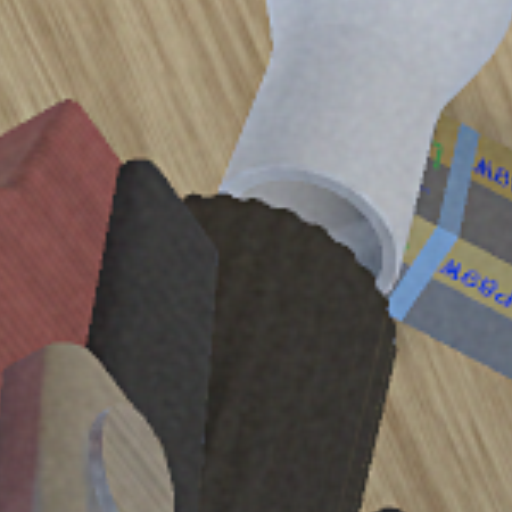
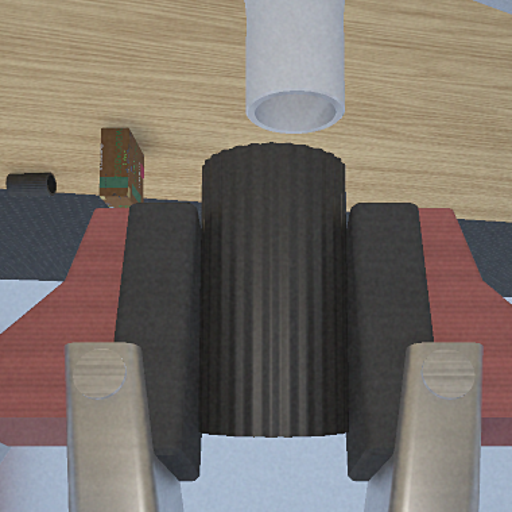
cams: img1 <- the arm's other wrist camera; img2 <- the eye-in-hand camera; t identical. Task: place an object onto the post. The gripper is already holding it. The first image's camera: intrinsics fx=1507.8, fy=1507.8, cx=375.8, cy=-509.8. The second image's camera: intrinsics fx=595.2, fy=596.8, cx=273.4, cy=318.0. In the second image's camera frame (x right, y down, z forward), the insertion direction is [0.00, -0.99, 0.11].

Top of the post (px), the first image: (303, 243)
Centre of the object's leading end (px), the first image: (247, 312)
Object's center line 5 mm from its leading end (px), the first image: (218, 397)
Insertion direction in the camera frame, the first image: [0.21, -0.35, 0.91]
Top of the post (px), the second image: (295, 113)
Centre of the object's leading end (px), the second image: (273, 171)
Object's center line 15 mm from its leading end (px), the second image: (273, 302)
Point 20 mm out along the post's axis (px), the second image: (295, 286)
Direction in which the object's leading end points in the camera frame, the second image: [0.00, -0.99, 0.11]
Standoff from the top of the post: 6.8 mm
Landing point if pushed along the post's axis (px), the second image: (273, 113)
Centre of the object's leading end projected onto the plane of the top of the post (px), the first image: (282, 211)
